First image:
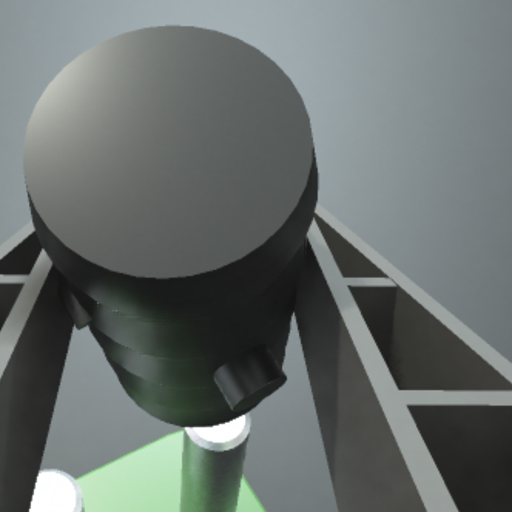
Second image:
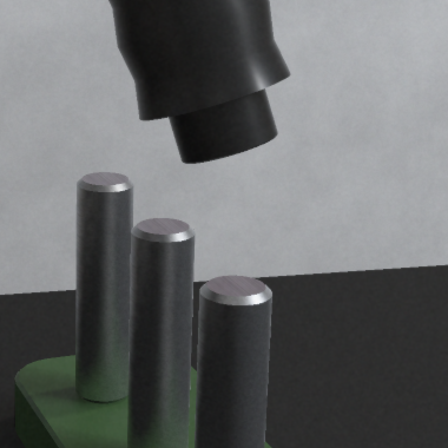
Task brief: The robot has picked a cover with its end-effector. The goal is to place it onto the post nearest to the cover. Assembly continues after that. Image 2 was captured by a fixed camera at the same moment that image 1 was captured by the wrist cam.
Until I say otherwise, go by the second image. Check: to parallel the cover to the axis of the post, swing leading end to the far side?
yes

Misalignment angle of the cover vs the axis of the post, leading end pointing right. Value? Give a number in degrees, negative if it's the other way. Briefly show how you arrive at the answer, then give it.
Leading end at (230, 148)
20 mm back along its center line: (198, 43)
If it were straight, that would be at (234, 39)
The difference has a component of 35.7 px left
At about 5.64 px/mm, that's 35.7 / 5.64 = 6.3 mm
Its top leans asin(6.3 / 20) = 18° that way, so its leading end points right
Answer: 18

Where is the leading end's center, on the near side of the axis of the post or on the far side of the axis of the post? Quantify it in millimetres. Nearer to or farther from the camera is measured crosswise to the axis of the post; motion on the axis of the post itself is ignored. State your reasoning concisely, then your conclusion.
The second image: leading end at (230, 148), post at (236, 285)
The first image: leading end at (200, 355), post at (217, 417)
Let g be the gap along the axis, d the offset away from the second image's camera, and s the offset to the right in the second image
s ≈ -2.1 mm
In the second image it looks 24.8 mm out along the axis: 0.94 g + 0.35 d = 24.8
In the first image it looks -4.1 mm across the axis (right is positive): -0.98 d - 0.19 s = -4.1
Solving: g = 24.7 mm, d = 4.6 mm
Answer: 4.6 mm to the far side
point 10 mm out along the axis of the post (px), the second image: (238, 234)
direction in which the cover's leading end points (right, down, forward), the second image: [0.30, 0.94, 0.14]
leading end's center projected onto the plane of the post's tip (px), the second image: (224, 276)
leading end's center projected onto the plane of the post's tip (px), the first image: (195, 427)
